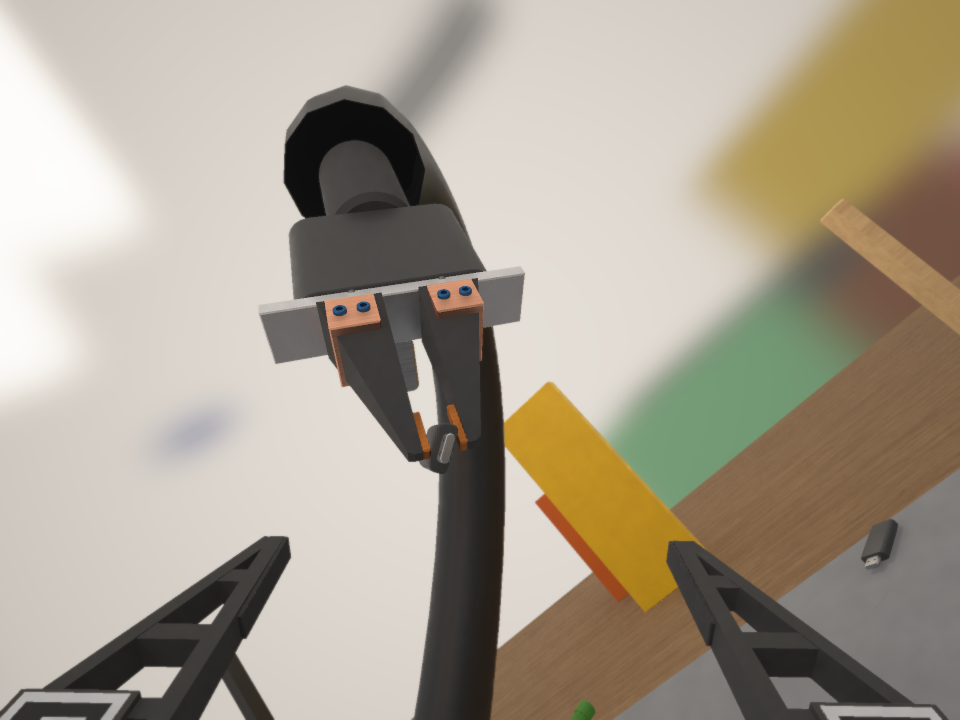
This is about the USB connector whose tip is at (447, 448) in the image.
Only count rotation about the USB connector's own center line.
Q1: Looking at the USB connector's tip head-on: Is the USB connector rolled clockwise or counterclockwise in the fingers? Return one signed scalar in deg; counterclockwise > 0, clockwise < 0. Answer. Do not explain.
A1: -28
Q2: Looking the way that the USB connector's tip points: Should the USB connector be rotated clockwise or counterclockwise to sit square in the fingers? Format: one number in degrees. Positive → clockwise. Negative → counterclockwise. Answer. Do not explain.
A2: 28
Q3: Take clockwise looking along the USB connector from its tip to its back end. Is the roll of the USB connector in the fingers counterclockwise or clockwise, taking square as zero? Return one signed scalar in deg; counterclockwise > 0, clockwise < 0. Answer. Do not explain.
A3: -28
